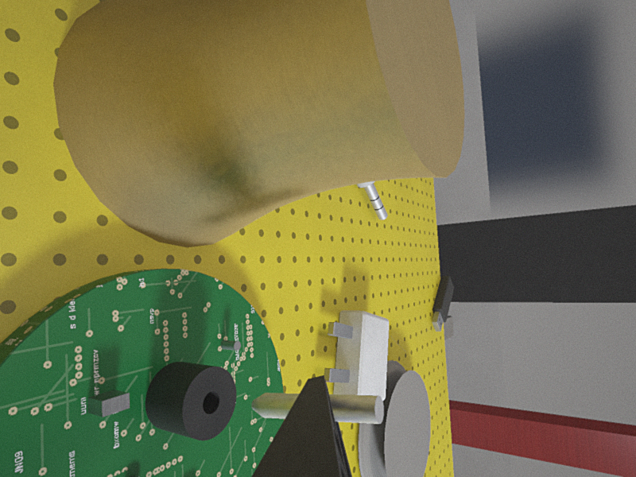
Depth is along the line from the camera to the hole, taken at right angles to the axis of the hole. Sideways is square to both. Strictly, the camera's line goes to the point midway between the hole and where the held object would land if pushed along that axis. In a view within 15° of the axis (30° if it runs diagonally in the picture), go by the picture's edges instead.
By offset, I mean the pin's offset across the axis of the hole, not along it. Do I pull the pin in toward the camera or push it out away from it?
Push it out away from the camera, 1.8 mm.
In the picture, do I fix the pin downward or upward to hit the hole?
Fix it downward in the picture.
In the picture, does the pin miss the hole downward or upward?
It misses upward in the picture.
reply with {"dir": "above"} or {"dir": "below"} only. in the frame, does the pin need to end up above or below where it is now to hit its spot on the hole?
{"dir": "below"}
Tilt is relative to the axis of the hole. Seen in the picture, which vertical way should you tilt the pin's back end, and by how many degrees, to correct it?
Down, 7°
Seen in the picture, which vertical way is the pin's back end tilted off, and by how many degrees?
Up, 7°
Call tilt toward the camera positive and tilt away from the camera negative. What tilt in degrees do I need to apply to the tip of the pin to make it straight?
-5°
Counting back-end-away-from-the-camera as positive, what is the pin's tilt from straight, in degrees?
5 degrees
